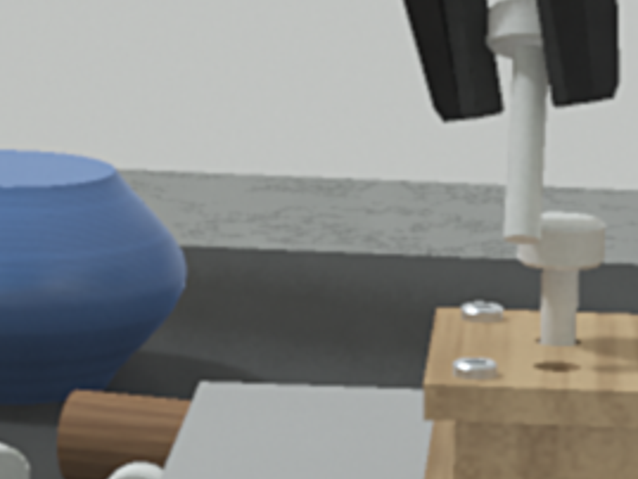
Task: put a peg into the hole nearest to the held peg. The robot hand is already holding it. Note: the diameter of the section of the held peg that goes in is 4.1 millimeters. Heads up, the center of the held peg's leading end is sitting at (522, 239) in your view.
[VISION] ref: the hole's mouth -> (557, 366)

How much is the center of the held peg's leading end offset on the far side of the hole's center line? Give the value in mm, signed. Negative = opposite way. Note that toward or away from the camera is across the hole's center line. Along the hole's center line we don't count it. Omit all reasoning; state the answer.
1.5

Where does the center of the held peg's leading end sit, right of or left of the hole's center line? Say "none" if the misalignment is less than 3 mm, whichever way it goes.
left

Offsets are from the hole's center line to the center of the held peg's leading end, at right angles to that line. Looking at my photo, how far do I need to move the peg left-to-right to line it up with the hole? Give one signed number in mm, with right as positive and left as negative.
+4.5 mm

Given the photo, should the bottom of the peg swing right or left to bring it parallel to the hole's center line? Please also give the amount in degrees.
right, 1 deg

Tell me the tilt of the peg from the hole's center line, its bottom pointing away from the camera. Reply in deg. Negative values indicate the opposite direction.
-25

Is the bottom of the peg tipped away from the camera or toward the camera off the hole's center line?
toward

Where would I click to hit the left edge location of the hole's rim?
(533, 365)

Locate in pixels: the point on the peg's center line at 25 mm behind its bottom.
(532, 27)

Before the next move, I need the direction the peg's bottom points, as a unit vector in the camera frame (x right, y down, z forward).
[-0.05, 0.98, -0.21]

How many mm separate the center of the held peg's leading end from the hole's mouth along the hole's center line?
14.2 mm

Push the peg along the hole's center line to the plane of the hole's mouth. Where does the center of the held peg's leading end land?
(517, 362)

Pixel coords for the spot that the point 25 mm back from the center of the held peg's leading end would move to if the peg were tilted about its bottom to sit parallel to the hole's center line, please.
(529, 19)

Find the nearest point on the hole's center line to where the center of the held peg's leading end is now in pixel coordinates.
(561, 243)
